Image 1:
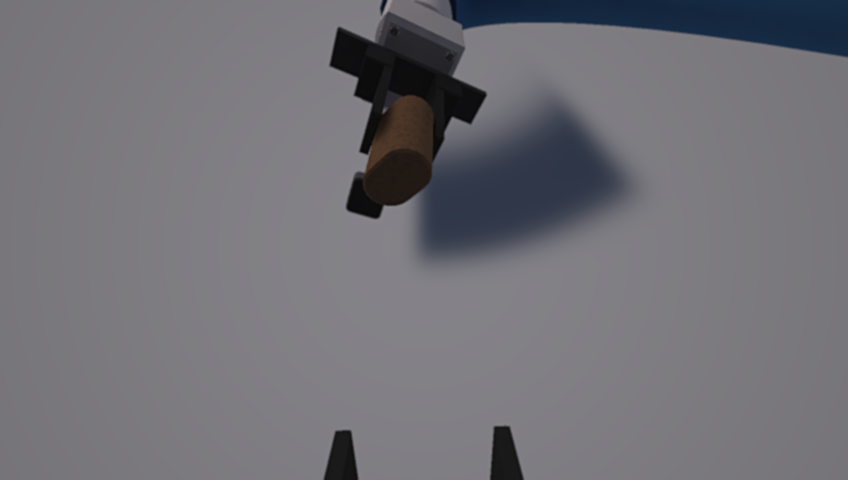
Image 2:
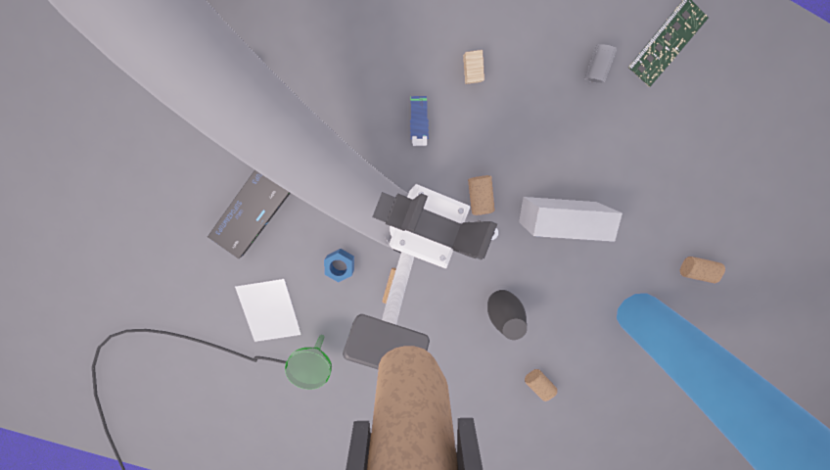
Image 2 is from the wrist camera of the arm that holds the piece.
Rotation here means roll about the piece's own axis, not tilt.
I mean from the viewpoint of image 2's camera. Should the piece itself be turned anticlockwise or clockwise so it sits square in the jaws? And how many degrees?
Clockwise, 22.9°
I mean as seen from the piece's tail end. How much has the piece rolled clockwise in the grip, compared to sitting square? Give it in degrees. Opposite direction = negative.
-22.9
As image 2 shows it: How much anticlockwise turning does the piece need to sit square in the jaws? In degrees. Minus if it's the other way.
-22.9
